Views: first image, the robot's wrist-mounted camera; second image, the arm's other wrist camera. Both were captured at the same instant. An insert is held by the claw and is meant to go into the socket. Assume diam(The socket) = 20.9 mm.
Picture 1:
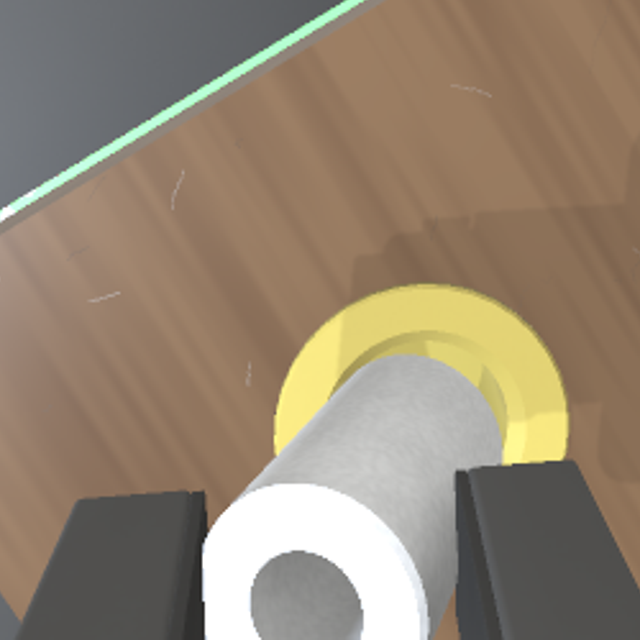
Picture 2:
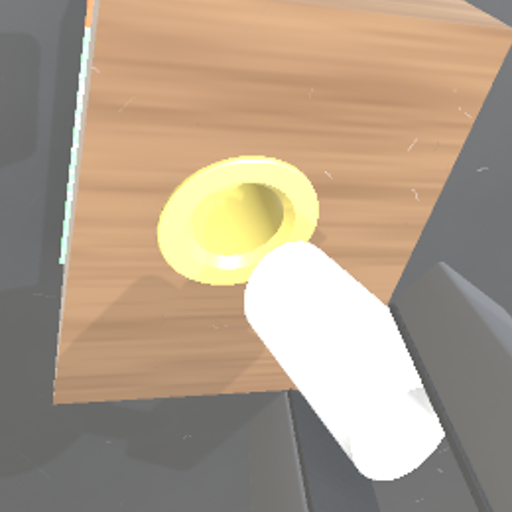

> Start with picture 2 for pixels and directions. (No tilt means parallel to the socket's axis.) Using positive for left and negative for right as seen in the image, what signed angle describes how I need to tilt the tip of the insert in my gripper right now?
-17.9°

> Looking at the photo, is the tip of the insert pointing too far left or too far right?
It's pointing too far left.

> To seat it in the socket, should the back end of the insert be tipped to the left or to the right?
left

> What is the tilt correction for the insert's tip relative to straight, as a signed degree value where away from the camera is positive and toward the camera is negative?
-10.5°

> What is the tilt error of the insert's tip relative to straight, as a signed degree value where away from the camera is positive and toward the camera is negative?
+10.5°

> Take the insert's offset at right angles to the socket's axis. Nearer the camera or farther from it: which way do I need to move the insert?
Nearer the camera.

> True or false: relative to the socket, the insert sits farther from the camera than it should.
True

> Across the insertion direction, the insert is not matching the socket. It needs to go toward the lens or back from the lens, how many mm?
Toward the lens, 3.2 mm.

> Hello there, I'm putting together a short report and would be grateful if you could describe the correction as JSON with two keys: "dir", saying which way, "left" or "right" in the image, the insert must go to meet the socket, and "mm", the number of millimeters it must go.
{"dir": "left", "mm": 5.1}

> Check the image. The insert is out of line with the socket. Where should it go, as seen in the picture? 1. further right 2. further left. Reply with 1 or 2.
2
